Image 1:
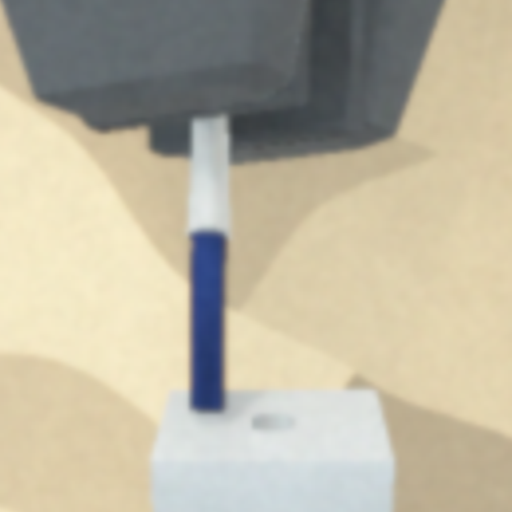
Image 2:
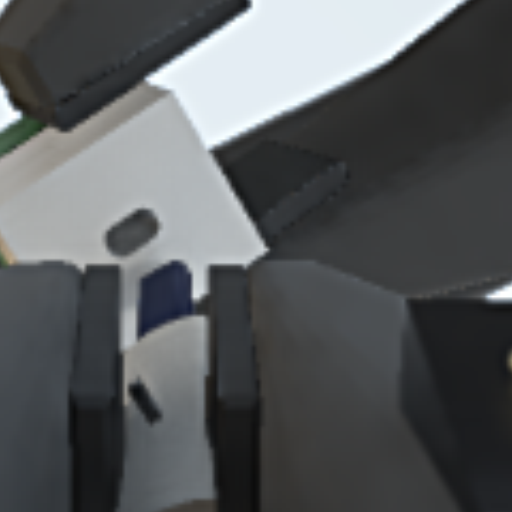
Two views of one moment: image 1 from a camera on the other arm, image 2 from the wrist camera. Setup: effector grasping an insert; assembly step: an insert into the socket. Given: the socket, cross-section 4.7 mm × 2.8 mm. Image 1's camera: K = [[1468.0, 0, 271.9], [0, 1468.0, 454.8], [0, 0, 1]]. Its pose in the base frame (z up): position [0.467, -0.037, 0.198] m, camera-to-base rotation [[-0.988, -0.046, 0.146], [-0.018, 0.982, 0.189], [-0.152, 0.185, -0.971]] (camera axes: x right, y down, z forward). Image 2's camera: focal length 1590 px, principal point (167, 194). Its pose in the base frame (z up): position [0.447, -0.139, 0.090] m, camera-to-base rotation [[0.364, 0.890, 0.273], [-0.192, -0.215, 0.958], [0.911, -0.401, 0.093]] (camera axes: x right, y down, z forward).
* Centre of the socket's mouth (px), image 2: (132, 233)
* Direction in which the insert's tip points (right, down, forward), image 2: [0.00, -0.33, 0.94]
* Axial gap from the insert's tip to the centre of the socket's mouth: 0.8 mm
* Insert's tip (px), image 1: (207, 410)
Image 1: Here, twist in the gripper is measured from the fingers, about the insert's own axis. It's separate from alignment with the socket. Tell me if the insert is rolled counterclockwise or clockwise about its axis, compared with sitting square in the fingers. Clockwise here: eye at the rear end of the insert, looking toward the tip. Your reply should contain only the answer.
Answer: Counterclockwise
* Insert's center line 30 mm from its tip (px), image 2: (165, 469)
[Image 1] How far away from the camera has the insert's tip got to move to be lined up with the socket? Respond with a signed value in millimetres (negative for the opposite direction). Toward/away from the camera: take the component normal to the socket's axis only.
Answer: 0.0
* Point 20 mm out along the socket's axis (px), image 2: (214, 289)
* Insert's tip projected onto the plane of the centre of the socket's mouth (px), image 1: (207, 422)
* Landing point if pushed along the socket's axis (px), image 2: (161, 278)
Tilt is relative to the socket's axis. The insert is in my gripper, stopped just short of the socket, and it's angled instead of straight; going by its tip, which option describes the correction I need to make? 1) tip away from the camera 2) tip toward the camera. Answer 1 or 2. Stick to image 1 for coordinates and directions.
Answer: 1
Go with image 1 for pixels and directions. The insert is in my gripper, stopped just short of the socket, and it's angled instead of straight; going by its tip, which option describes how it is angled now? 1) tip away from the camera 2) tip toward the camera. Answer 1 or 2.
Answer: 2
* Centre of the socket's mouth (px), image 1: (272, 422)
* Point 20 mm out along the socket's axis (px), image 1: (272, 129)
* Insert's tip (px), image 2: (165, 280)
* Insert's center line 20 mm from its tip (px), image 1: (210, 125)
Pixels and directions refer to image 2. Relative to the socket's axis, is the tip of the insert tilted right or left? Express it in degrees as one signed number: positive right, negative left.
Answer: 17
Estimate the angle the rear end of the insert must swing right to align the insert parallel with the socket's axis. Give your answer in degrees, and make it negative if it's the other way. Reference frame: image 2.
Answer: 17
